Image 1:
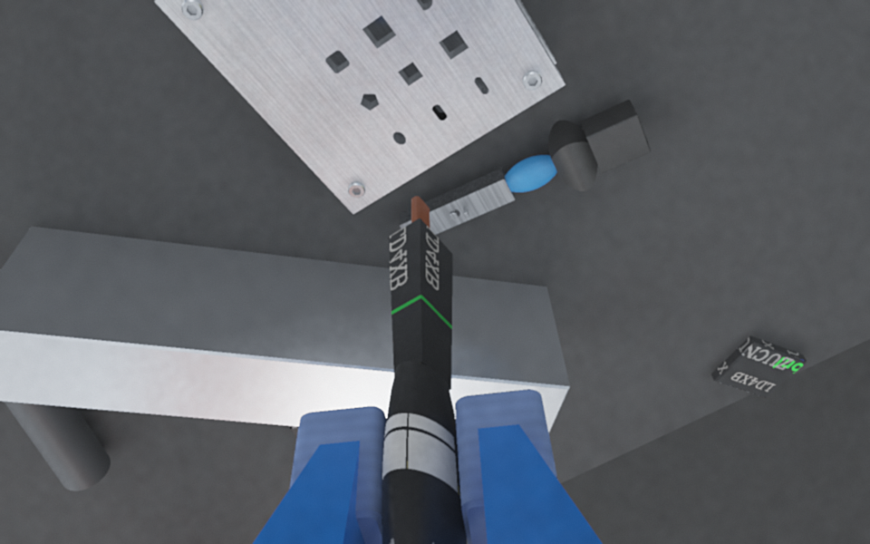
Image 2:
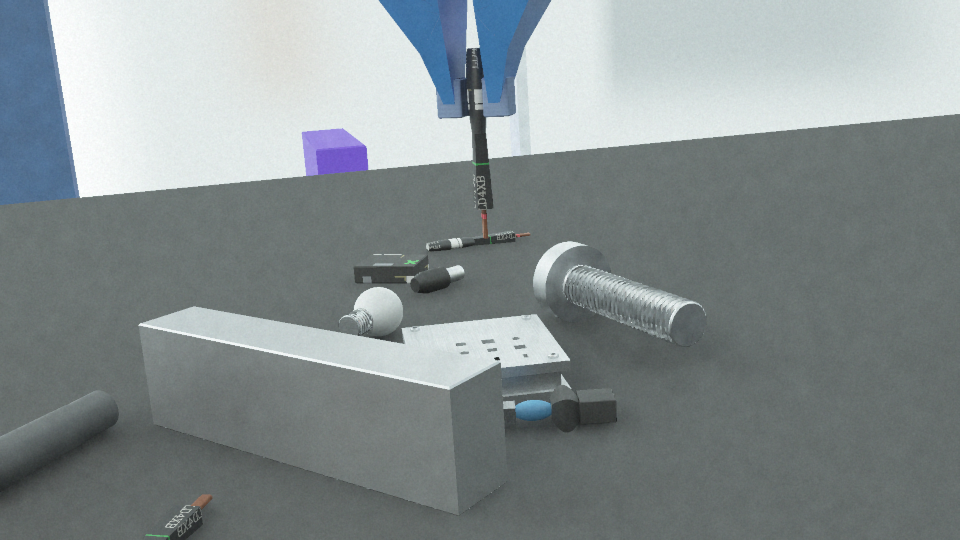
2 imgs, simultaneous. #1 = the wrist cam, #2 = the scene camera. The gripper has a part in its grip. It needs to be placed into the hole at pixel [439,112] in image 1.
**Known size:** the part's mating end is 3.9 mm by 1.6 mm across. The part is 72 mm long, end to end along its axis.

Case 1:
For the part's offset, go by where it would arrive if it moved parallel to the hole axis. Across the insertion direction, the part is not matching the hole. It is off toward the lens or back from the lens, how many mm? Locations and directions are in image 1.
Toward the lens, 7 mm.

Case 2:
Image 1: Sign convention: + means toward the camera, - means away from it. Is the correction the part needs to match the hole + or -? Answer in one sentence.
The correction is -.

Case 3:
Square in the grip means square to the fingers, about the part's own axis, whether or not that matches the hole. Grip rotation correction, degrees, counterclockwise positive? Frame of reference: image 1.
-29°

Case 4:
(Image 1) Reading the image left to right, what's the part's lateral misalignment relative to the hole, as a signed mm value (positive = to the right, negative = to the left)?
-5 mm

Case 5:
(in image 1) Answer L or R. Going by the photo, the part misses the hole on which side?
L
